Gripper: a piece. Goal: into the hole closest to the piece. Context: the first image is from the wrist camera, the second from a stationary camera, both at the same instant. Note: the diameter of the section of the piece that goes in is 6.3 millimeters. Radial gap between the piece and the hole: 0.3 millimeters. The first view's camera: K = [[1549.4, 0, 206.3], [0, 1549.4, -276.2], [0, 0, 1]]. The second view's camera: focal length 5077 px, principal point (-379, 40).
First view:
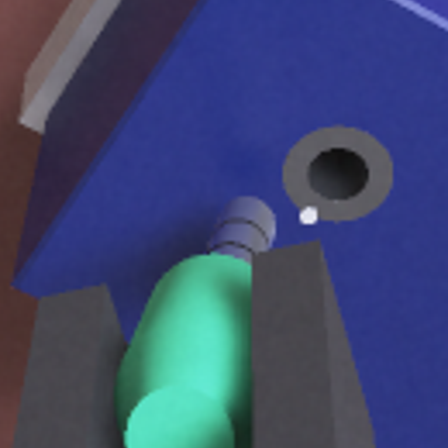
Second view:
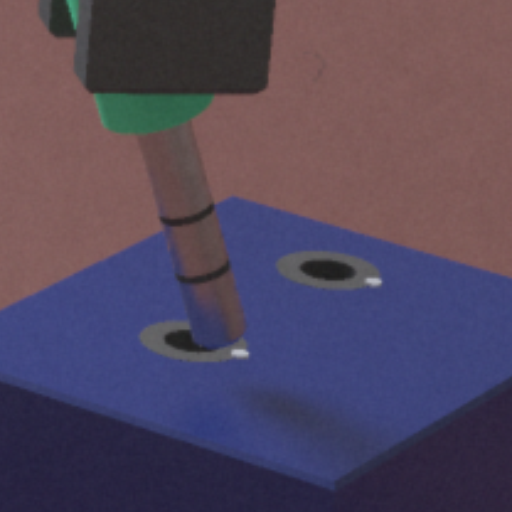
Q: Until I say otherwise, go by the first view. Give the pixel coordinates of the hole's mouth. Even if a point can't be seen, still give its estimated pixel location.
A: (337, 174)

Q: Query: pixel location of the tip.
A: (247, 222)

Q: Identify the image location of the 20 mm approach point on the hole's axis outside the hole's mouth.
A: (349, 292)

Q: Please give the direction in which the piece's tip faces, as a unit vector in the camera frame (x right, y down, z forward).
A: [0.12, 0.01, 0.99]

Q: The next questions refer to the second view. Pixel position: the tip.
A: (222, 338)

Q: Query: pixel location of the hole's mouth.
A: (193, 341)

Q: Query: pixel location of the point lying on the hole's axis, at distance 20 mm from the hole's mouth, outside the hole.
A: (208, 180)

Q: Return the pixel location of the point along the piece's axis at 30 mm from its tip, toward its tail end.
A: (157, 106)

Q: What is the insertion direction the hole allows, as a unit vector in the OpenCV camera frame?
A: [-0.05, 0.94, 0.33]

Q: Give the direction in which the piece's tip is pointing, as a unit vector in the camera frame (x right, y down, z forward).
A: [0.28, 0.88, 0.37]

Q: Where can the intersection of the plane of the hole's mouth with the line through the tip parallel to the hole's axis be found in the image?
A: (218, 377)

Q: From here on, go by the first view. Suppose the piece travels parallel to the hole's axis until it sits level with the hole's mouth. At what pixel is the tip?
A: (247, 196)

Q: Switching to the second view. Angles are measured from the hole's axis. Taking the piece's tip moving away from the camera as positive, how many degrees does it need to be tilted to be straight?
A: -6.6°

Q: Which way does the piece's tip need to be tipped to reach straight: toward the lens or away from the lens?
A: Toward the lens, by 6.6°.

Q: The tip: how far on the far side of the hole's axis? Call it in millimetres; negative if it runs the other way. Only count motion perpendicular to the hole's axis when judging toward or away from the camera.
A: -10.1

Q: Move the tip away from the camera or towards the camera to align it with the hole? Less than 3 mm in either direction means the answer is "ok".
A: away
